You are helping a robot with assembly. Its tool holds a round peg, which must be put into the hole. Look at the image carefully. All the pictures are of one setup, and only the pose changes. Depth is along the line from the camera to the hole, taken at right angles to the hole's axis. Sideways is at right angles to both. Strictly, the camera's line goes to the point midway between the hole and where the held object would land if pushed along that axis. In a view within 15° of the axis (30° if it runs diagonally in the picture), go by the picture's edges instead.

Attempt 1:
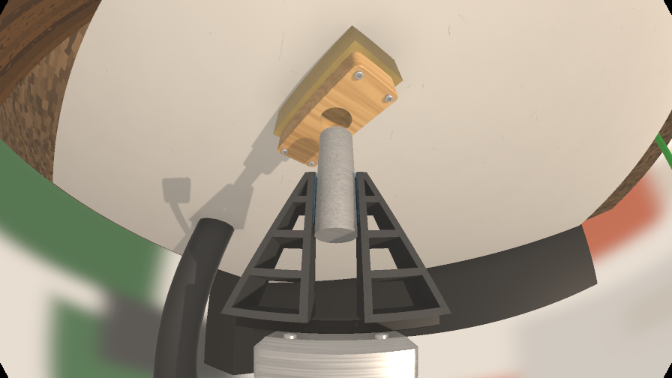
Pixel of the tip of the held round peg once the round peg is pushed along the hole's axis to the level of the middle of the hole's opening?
(335, 119)
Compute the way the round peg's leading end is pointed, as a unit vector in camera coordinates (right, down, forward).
[0.00, -0.84, 0.54]

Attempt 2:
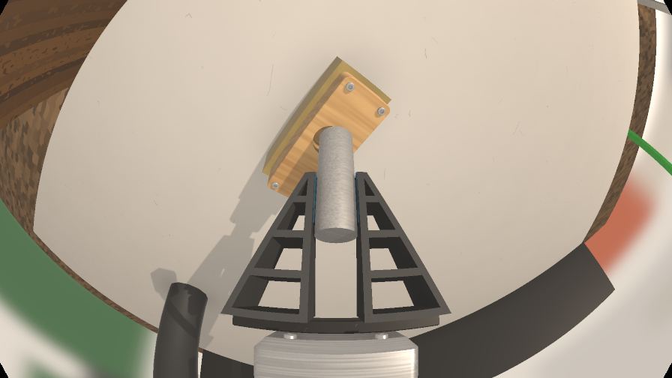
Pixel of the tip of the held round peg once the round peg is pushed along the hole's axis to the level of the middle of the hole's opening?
(335, 135)
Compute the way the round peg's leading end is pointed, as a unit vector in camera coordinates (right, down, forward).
[0.00, -0.84, 0.54]

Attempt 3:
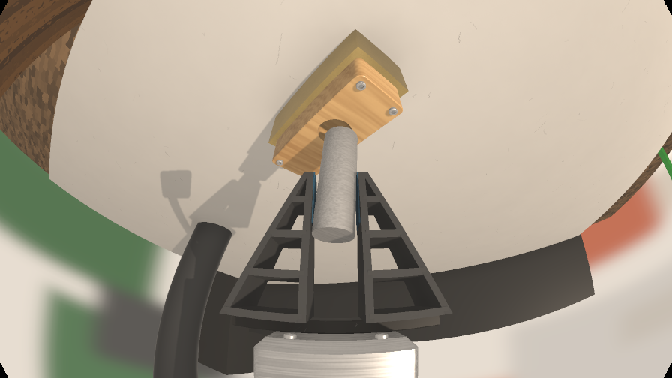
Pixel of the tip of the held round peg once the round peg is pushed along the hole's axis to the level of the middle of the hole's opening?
(341, 135)
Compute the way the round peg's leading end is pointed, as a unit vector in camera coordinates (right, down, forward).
[0.07, -0.84, 0.54]

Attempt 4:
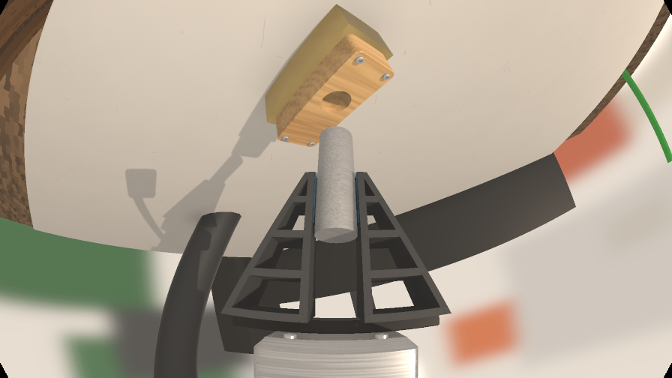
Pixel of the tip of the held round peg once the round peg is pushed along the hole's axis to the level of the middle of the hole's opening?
(326, 104)
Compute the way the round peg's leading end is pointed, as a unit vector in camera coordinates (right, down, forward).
[0.00, -0.84, 0.54]

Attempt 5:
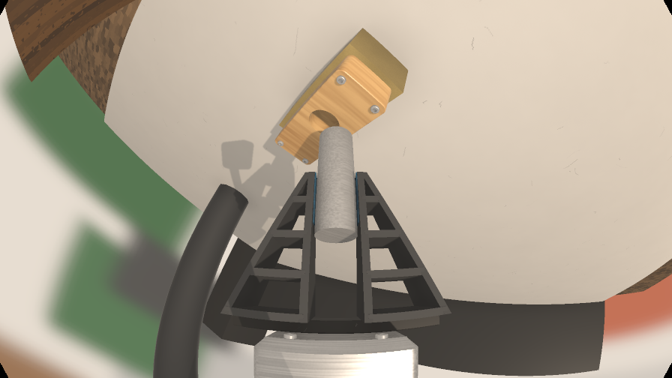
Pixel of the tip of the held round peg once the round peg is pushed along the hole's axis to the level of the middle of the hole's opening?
(341, 127)
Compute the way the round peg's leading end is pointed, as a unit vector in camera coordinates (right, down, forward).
[0.00, -0.84, 0.54]

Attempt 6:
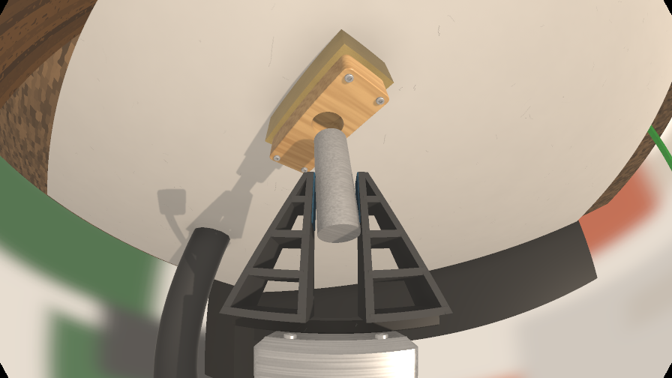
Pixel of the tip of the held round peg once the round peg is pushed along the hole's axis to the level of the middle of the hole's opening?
(329, 125)
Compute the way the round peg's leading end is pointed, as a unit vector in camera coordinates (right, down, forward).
[-0.08, -0.81, 0.59]

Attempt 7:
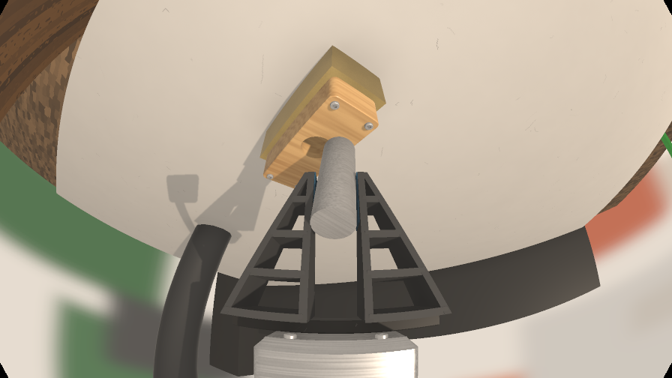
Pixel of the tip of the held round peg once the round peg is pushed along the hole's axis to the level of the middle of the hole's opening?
(339, 146)
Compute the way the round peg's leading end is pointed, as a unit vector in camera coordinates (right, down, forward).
[0.05, -0.63, 0.77]

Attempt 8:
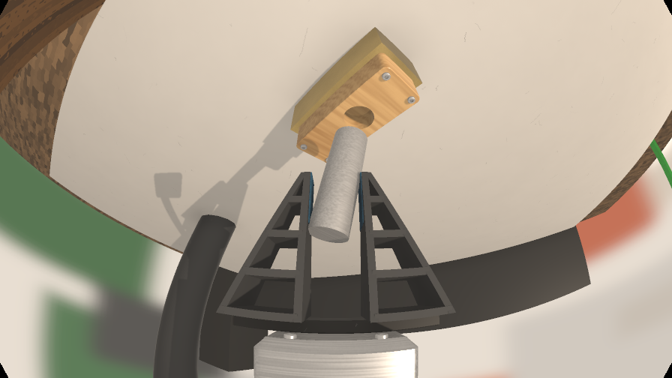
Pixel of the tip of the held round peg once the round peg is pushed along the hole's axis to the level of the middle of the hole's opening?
(349, 115)
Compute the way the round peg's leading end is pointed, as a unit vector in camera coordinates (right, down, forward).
[0.21, -0.84, 0.50]
